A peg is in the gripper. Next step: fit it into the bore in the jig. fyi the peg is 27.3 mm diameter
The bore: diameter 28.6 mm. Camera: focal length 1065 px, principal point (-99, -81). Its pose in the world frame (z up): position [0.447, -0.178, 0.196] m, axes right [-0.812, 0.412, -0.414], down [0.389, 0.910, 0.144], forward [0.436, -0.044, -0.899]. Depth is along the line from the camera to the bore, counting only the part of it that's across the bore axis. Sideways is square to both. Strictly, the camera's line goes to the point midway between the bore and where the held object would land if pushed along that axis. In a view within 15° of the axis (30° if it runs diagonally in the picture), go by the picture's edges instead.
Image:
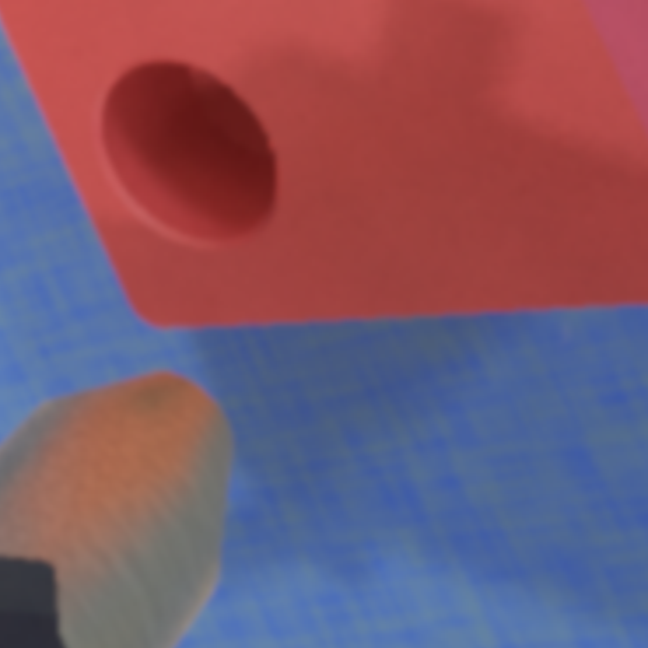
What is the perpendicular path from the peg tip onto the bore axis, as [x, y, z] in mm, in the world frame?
[0.9, -26.9, -0.3]
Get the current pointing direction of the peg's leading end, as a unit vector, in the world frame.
[-0.38, -0.01, -0.92]
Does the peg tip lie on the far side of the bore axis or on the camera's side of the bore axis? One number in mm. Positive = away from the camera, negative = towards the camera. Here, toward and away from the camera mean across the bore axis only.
12.4
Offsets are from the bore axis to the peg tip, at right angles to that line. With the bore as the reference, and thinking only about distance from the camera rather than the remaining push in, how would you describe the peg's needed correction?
Closer to the camera
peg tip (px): (185, 419)
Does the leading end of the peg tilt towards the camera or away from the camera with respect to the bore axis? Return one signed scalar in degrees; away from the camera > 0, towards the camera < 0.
-2
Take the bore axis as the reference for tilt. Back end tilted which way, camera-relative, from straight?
Away from the camera.
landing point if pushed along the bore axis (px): (263, 322)
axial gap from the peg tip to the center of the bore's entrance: 23.8 mm
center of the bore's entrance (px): (180, 154)
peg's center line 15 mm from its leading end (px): (122, 493)
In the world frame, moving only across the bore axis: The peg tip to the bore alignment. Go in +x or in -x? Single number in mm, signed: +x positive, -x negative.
0.9
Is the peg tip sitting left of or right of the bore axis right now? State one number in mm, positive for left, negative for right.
-24.0
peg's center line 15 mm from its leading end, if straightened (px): (125, 493)
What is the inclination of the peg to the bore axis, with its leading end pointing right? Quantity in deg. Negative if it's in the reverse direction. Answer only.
1
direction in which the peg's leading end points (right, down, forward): [0.69, -0.29, 0.67]
